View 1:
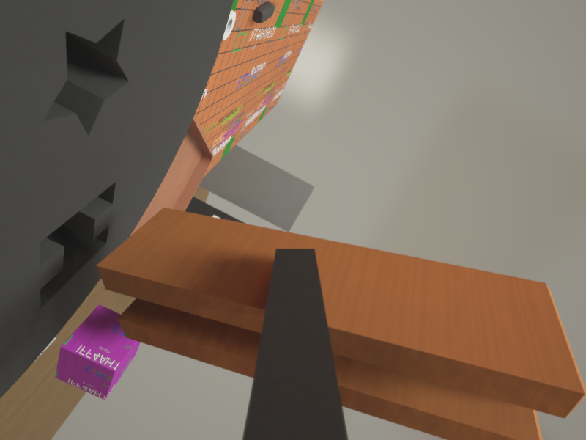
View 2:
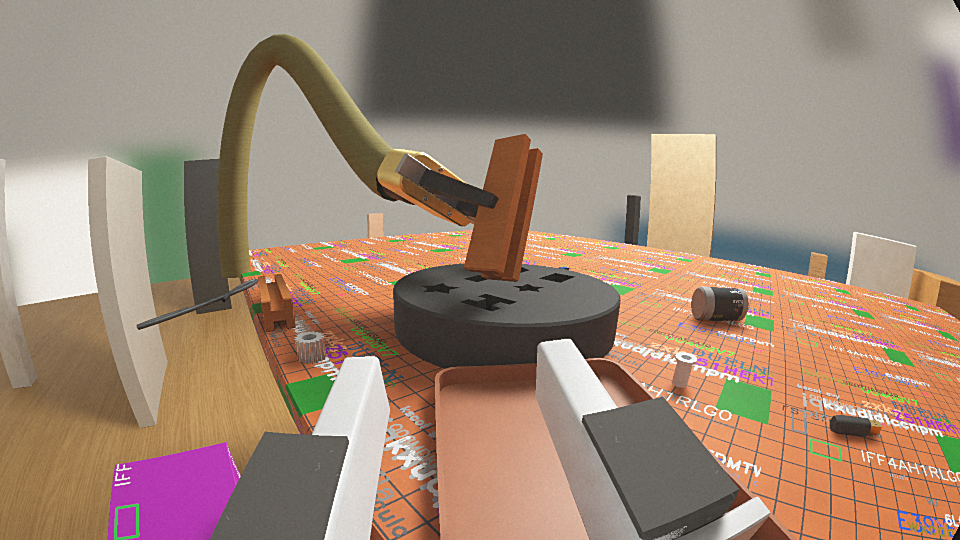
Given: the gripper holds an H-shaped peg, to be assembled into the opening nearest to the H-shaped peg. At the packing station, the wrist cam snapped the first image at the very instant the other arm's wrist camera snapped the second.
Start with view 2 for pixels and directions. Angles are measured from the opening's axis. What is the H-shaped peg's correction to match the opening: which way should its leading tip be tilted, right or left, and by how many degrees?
Right, 10.7 degrees

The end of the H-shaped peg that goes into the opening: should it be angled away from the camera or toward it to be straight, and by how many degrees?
Away from the camera, 23.9°

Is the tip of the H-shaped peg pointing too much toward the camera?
Yes

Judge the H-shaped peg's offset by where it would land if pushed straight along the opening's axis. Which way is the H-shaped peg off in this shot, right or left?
It's off to the right.

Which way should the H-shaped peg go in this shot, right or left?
It should go left.
